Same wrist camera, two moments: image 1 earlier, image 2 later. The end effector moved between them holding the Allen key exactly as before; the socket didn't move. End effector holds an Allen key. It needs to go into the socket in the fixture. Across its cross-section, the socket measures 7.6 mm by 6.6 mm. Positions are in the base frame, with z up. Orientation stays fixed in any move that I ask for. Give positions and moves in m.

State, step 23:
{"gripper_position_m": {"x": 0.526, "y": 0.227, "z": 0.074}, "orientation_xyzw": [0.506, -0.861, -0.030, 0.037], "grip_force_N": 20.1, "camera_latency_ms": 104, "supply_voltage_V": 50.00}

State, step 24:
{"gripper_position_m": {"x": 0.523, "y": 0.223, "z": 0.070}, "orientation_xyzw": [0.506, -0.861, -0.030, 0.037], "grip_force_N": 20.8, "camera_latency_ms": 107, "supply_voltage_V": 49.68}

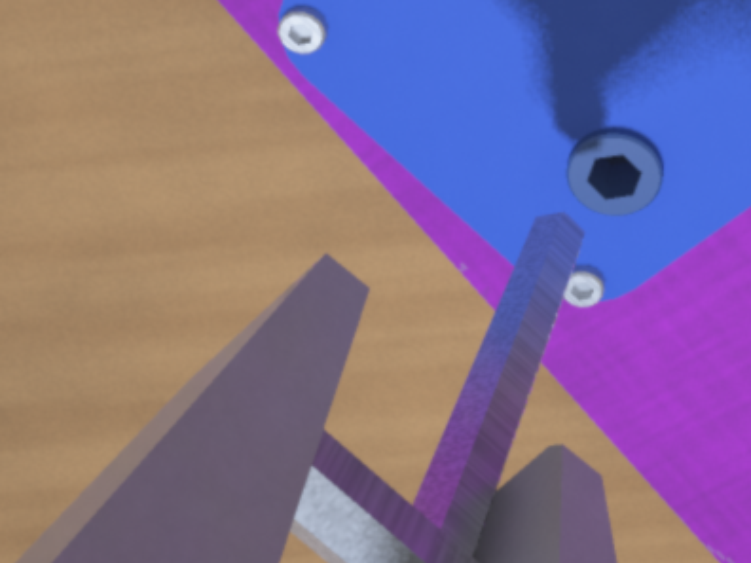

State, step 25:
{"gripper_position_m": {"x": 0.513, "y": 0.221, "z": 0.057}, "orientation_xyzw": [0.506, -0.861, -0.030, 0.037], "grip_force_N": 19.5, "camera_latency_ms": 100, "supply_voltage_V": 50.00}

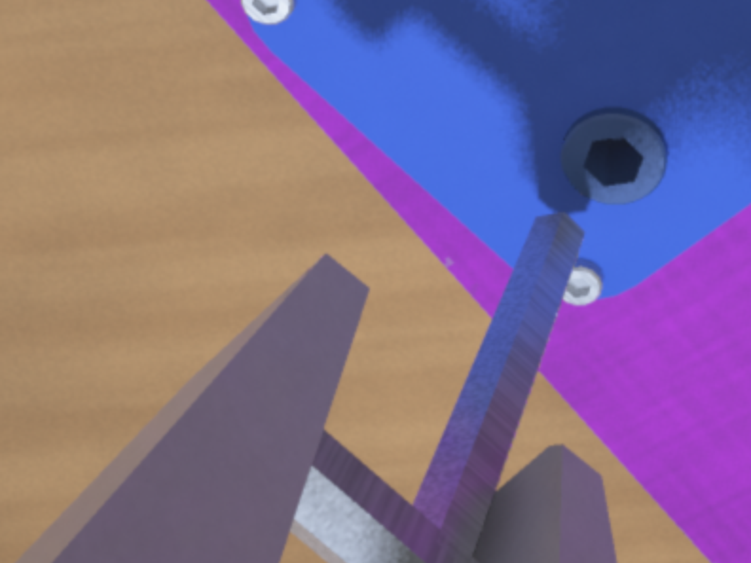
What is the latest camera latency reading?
100 ms

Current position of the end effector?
{"x": 0.513, "y": 0.221, "z": 0.057}

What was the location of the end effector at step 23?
{"x": 0.526, "y": 0.227, "z": 0.074}
